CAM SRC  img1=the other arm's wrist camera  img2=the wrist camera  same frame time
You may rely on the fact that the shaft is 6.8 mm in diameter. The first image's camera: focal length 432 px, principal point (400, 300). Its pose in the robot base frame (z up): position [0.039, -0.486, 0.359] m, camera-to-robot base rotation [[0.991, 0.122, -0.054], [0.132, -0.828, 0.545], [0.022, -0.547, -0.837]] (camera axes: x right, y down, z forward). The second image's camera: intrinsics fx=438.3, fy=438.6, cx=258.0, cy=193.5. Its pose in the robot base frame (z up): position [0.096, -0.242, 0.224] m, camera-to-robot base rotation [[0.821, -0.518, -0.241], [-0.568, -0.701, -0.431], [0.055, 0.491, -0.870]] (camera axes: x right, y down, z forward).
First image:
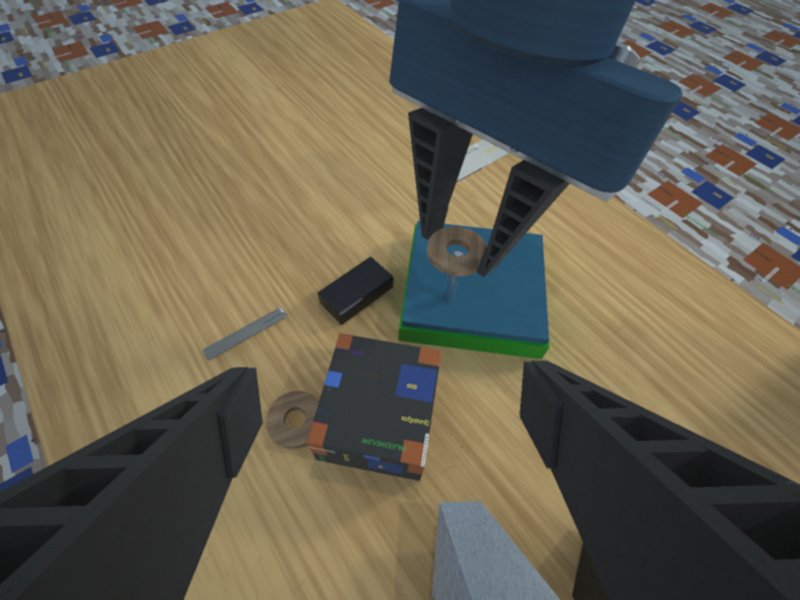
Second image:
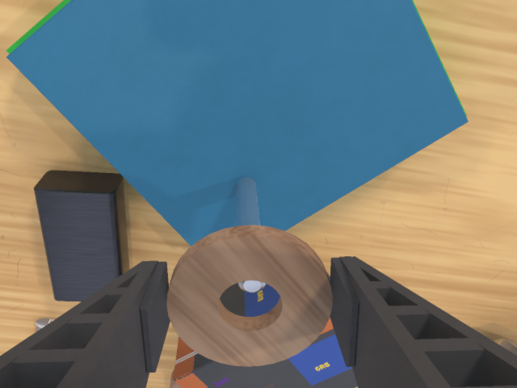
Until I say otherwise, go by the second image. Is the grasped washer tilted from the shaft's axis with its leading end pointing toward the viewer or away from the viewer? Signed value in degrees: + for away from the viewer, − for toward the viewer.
3
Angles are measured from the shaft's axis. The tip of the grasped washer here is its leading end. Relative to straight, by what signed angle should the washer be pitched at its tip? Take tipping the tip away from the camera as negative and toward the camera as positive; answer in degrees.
+3°
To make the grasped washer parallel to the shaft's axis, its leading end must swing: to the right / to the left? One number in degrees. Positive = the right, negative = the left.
-1
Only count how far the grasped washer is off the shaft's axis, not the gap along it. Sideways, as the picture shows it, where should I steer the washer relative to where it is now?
Further right
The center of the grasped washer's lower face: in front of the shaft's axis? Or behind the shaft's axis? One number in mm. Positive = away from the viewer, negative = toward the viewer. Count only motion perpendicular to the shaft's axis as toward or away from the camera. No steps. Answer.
1.3
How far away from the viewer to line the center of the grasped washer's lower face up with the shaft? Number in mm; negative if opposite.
-1.3
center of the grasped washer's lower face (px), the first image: (456, 253)
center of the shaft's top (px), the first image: (458, 253)
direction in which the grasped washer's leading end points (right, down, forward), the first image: [-0.05, 0.59, 0.80]
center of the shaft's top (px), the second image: (252, 285)
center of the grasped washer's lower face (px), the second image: (249, 293)
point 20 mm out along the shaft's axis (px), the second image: (256, 351)
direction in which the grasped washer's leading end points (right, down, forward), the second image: [-0.04, -0.44, 0.90]
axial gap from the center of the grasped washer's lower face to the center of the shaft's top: 1.2 mm
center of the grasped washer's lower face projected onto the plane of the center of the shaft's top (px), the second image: (249, 289)
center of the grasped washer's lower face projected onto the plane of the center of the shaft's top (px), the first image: (456, 254)
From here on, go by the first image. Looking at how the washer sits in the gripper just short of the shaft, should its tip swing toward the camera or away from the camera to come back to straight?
Its tip should swing 3° away from the camera.
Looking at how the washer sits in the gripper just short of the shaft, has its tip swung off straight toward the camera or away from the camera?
Its tip has swung 3° toward the camera.
